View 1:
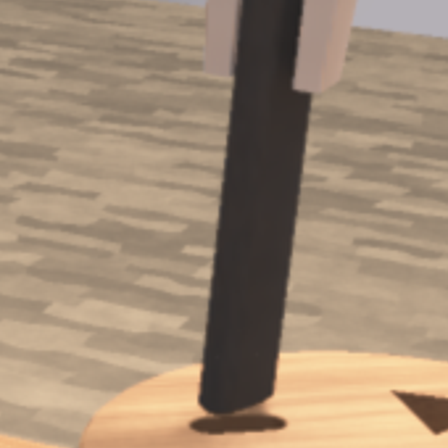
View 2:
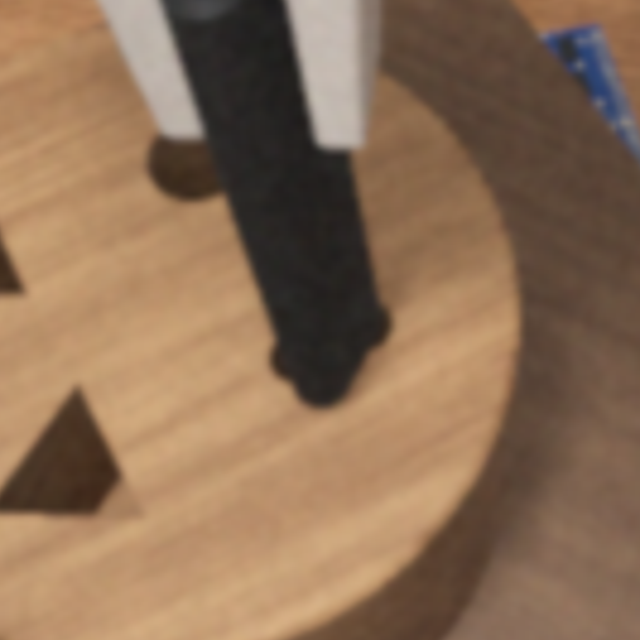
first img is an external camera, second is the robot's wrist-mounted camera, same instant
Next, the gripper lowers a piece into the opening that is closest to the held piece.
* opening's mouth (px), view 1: [238, 423]
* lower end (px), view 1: [235, 403]
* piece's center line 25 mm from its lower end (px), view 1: [250, 279]
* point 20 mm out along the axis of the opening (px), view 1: [244, 324]
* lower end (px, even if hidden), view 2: [339, 355]
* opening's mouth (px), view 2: [330, 340]
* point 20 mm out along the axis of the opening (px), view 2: [319, 271]
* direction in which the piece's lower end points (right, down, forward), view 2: [-0.02, 0.58, 0.82]
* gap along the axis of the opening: 2 mm
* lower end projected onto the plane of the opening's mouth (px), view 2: [340, 362]
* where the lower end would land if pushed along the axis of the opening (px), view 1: [234, 415]
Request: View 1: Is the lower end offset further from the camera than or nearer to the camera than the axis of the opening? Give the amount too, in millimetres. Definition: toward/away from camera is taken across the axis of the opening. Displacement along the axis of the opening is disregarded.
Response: further, 4 mm
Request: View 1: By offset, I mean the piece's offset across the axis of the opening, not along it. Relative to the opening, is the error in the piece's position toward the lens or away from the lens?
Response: Away from the lens
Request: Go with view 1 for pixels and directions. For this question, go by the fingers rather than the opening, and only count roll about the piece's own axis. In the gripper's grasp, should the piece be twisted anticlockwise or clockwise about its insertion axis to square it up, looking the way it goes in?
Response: Anticlockwise
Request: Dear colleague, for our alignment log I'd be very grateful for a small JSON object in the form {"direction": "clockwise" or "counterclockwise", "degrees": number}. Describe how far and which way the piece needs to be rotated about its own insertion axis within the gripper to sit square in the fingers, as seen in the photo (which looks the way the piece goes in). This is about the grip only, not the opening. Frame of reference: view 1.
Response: {"direction": "counterclockwise", "degrees": 19}
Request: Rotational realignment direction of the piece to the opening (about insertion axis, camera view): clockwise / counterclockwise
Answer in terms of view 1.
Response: clockwise
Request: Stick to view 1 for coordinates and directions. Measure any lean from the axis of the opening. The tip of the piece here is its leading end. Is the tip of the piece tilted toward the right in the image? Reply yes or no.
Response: no
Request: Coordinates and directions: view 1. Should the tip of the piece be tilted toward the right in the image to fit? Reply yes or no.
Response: yes
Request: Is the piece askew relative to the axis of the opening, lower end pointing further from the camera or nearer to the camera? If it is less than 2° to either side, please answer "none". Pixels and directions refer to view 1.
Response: none
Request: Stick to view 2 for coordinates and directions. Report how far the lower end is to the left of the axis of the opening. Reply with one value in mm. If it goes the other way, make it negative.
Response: -1
